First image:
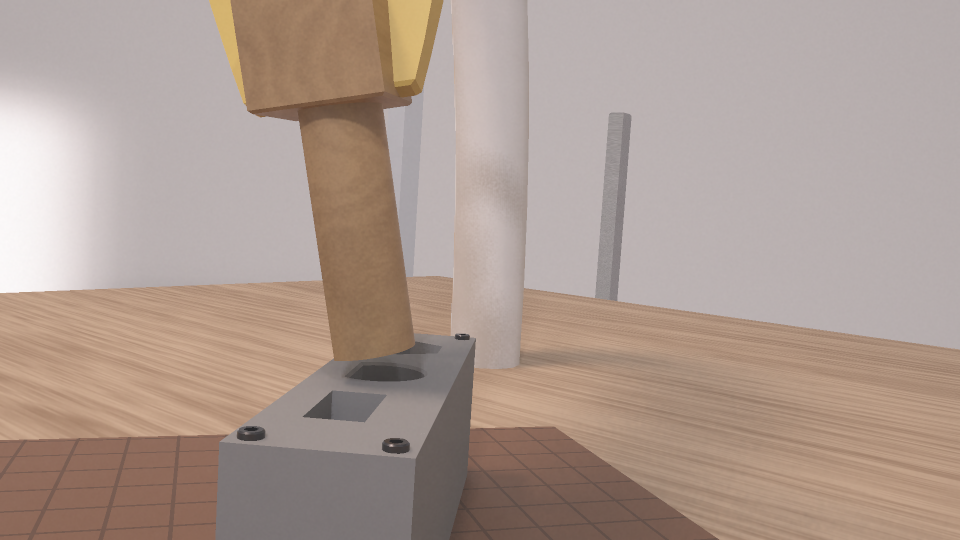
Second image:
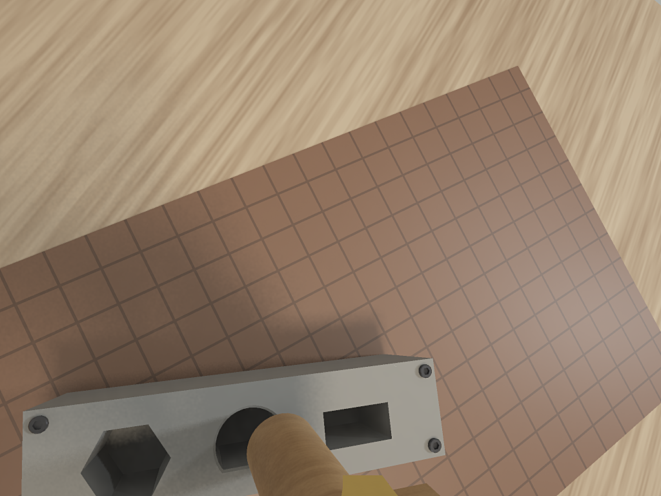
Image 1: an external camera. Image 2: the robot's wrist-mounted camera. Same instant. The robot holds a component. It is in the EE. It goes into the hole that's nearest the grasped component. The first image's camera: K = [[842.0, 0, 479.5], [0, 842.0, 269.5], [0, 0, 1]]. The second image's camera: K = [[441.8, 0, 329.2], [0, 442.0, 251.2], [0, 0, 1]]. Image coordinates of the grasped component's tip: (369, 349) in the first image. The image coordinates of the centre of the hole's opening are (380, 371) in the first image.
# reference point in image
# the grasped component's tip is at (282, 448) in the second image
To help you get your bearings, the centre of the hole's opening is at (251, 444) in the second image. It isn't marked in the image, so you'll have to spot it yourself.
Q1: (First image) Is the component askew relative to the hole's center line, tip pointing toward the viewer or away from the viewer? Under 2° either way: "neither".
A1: neither
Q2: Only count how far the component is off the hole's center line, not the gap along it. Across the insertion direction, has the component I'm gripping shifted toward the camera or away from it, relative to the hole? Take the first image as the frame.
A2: It has shifted toward the camera.
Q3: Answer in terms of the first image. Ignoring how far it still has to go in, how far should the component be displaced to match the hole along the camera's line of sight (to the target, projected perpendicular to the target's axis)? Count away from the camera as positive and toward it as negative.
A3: +11.1 mm
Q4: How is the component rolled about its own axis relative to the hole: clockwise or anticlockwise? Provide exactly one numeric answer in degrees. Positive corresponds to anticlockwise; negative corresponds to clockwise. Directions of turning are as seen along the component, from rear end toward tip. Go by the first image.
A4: -2
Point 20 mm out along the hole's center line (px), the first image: (384, 312)
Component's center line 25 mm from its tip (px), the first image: (359, 273)
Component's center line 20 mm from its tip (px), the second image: (294, 471)
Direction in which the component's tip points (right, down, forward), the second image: [-0.33, 0.00, 0.94]
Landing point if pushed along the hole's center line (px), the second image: (278, 443)
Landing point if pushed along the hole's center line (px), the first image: (368, 377)
